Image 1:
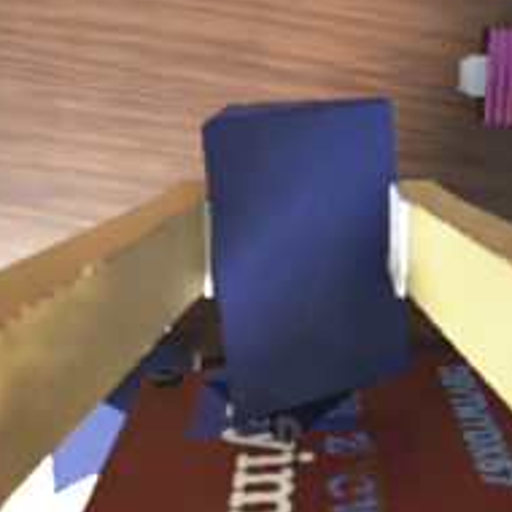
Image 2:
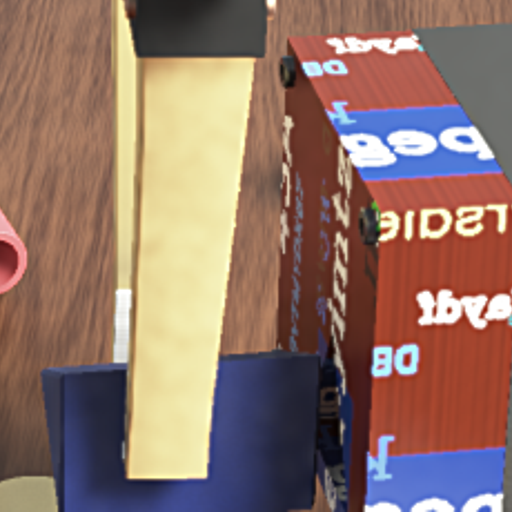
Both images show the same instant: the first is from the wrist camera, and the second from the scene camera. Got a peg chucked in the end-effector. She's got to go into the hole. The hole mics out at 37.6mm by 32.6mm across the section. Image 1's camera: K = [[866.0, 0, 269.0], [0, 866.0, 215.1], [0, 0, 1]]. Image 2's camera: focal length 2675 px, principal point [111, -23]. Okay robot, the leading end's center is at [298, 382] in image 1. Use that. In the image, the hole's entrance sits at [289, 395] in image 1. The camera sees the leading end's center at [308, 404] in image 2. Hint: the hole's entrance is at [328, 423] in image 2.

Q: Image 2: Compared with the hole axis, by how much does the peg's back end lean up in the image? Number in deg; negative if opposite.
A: 0

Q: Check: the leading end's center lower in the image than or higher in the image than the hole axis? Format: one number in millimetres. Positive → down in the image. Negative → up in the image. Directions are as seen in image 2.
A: -4.1

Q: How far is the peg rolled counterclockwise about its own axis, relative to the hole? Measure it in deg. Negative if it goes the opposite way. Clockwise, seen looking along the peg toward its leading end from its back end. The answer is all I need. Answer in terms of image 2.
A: -31

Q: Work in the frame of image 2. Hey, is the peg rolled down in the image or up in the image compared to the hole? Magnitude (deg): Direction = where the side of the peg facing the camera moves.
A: 31° down

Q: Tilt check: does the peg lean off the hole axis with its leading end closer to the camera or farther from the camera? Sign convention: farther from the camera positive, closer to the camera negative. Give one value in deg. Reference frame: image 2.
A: 0

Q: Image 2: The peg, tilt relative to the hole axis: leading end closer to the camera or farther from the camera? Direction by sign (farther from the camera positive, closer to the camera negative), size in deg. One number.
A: 0
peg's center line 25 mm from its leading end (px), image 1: [286, 255]
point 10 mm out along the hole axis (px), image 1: [285, 347]
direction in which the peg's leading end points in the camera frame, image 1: [0.09, 0.98, 0.20]
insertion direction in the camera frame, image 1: [0.09, 0.98, 0.20]
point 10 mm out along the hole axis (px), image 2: [280, 426]
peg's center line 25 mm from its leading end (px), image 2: [187, 413]
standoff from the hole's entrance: 4.0 mm
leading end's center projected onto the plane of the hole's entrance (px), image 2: [327, 402]
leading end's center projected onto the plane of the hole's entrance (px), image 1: [300, 402]

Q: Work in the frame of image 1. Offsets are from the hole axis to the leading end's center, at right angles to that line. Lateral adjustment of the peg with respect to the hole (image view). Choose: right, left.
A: Left

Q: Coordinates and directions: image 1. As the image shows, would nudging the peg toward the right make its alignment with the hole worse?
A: Yes
